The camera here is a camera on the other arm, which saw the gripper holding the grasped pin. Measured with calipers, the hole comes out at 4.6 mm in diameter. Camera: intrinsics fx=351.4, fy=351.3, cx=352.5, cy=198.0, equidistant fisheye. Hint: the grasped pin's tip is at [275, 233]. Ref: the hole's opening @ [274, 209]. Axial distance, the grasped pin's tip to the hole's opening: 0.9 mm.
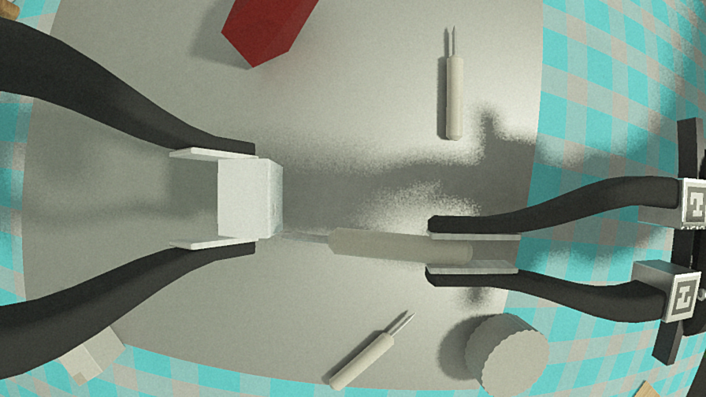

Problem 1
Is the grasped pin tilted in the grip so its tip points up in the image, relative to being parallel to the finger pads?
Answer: yes
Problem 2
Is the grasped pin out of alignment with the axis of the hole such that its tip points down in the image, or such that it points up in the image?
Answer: up
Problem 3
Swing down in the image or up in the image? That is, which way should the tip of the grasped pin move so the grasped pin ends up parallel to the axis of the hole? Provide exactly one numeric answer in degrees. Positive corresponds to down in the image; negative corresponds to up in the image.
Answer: 6
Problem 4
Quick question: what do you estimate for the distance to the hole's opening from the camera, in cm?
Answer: 10.9 cm
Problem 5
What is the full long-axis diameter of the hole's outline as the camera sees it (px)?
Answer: 15
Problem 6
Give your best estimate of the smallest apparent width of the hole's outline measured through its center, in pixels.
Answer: 3
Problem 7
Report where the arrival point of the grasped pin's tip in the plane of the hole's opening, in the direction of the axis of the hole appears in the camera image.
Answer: [272, 233]
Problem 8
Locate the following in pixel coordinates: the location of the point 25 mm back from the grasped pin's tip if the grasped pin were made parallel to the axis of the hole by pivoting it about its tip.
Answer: [359, 234]
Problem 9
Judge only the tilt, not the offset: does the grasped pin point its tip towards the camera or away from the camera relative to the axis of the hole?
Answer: away
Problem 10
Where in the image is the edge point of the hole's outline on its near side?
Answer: [272, 209]
